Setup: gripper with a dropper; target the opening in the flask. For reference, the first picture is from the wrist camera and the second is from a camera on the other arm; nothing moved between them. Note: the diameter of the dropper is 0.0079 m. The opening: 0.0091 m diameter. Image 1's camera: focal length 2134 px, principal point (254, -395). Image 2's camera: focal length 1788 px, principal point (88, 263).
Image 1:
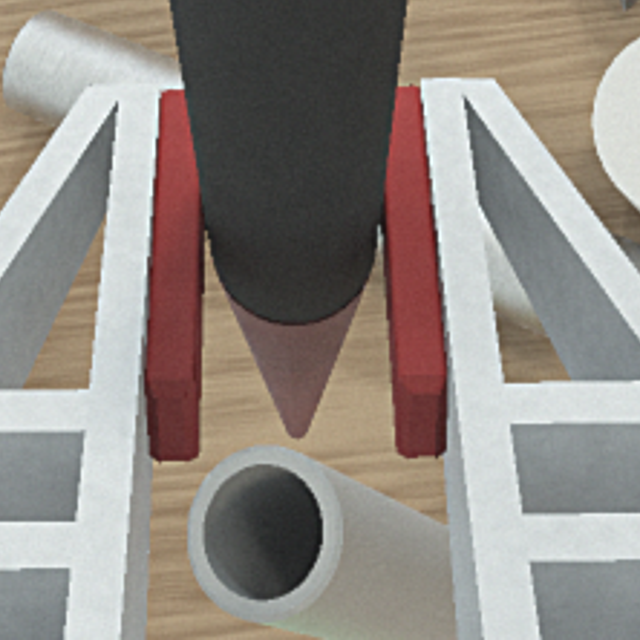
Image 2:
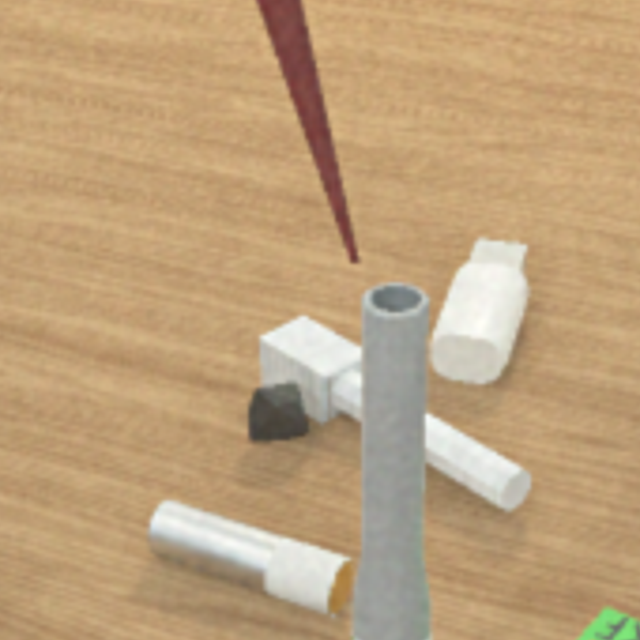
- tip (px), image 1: (297, 427)
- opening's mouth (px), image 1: (262, 531)
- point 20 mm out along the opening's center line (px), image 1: (173, 498)
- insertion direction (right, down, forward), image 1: [0.29, 0.47, 0.84]
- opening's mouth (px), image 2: (395, 298)
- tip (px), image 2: (355, 262)
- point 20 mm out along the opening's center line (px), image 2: (396, 200)
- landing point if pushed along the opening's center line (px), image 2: (355, 307)
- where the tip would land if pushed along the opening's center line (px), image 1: (332, 445)
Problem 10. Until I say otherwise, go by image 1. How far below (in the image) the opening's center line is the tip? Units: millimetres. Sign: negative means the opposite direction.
-7.2
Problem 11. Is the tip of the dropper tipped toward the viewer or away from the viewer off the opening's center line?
away
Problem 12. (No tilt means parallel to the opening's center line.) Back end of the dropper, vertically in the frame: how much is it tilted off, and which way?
7°, up
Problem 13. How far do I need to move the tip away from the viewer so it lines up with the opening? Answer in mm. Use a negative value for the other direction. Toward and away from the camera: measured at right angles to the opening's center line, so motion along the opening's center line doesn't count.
+2.6
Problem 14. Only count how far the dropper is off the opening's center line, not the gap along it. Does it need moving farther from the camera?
Yes.
